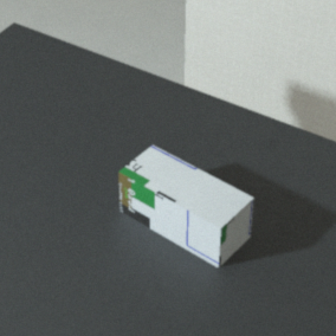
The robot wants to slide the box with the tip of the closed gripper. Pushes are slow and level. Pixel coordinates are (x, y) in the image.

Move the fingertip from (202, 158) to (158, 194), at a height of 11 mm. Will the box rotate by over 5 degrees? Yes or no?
Yes
